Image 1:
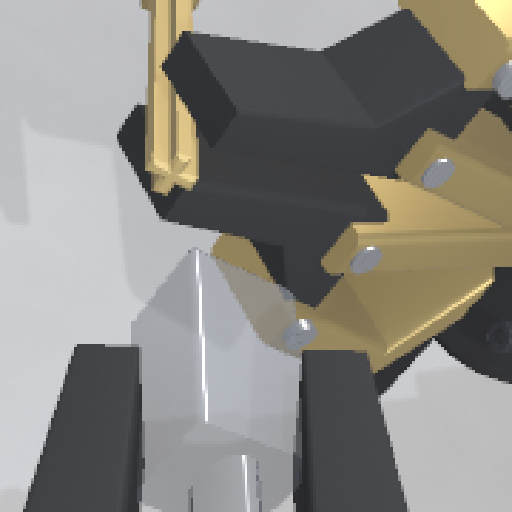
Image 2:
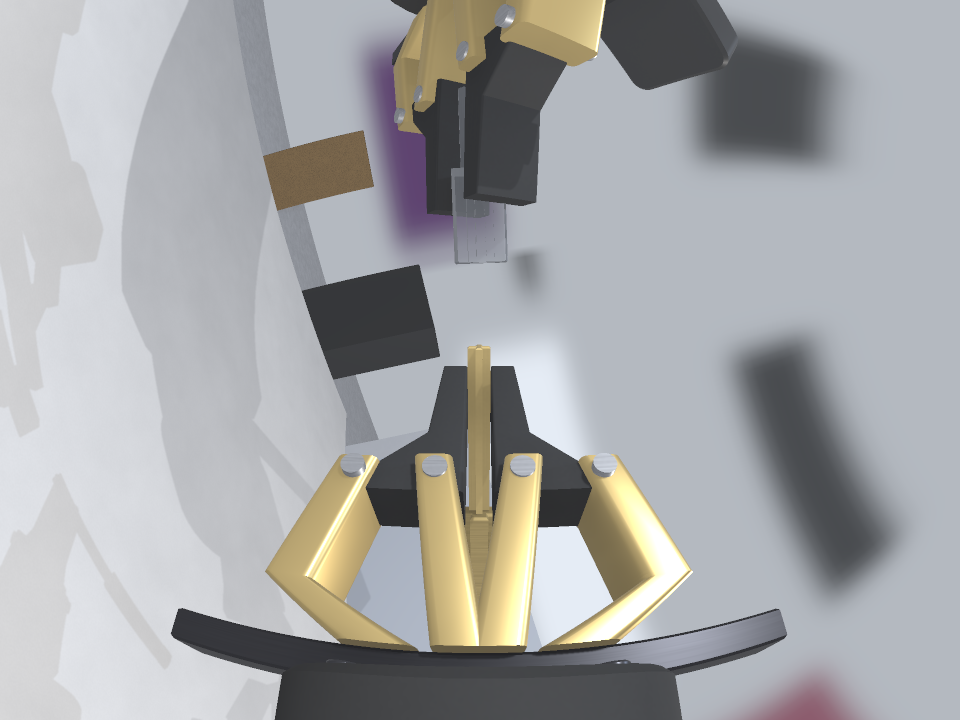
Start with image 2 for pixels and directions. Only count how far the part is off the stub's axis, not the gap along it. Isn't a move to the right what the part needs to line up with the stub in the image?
No

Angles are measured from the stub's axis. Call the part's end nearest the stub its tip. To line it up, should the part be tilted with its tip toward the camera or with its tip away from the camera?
Tilt it 2° with its tip toward the camera.

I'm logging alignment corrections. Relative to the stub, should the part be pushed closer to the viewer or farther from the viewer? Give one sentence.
It should be pushed farther from the viewer.

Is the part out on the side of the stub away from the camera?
No

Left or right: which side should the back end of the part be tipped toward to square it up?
Right

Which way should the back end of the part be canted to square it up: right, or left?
It should be canted right.
